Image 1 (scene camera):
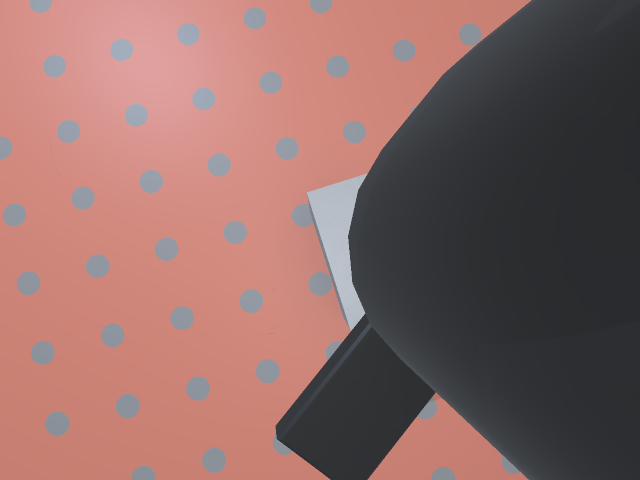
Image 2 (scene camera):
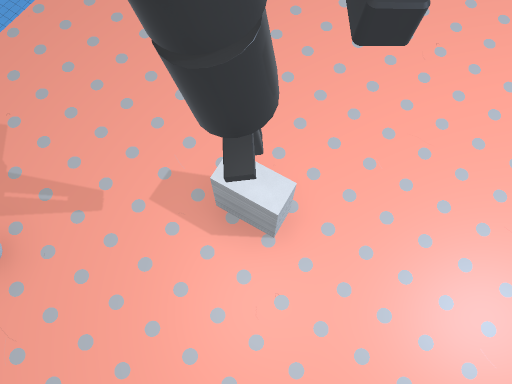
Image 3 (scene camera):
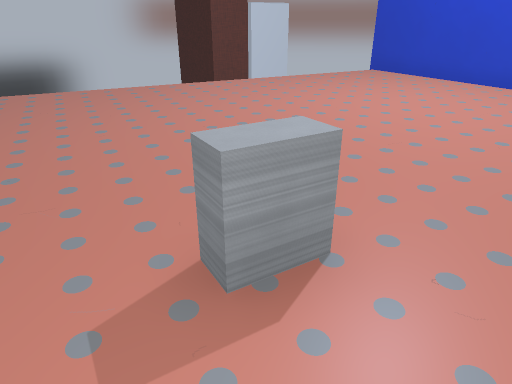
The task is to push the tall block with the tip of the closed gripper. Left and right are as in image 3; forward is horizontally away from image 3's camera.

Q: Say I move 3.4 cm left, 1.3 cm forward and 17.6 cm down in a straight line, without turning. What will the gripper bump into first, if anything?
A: The tall block
